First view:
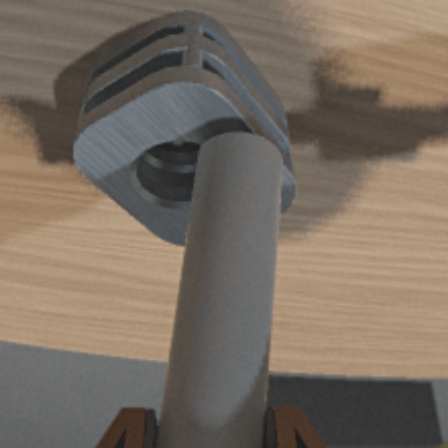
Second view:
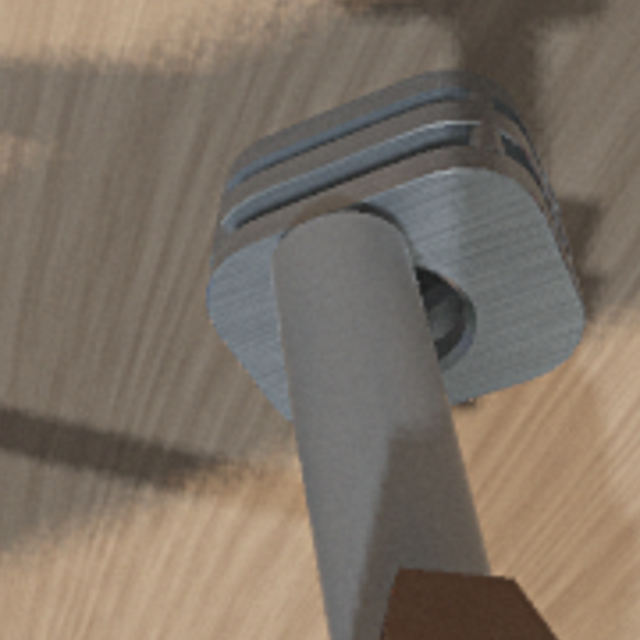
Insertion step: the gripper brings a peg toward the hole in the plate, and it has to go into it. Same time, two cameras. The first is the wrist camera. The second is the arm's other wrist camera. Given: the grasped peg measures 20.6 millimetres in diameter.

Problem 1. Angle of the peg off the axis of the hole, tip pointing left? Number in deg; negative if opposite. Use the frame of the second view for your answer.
8.8
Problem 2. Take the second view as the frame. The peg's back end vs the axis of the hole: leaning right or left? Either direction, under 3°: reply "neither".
right
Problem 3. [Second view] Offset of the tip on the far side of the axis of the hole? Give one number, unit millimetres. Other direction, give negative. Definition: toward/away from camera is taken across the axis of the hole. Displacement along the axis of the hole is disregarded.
-17.6
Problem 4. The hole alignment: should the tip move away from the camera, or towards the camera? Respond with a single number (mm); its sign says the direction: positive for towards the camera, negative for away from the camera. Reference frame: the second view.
-17.6
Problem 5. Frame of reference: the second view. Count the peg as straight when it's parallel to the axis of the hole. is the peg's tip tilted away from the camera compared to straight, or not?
no
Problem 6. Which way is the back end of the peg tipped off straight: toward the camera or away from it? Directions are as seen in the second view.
The back end is tipped away from the camera.
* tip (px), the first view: (241, 152)
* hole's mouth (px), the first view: (179, 176)
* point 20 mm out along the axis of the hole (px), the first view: (177, 237)
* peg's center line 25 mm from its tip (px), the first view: (231, 242)
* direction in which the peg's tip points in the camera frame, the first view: [0.12, -0.84, 0.54]
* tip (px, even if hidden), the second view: (336, 253)
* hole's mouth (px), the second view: (396, 327)
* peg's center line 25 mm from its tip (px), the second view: (364, 384)
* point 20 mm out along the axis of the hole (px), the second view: (400, 415)
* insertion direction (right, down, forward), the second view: [0.00, -0.81, 0.59]
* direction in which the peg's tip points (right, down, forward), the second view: [-0.16, -0.87, 0.46]
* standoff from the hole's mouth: 3.2 mm
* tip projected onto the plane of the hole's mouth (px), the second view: (337, 241)
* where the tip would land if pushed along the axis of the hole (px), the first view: (240, 143)
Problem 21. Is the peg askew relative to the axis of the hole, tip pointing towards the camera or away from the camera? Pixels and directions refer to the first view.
towards
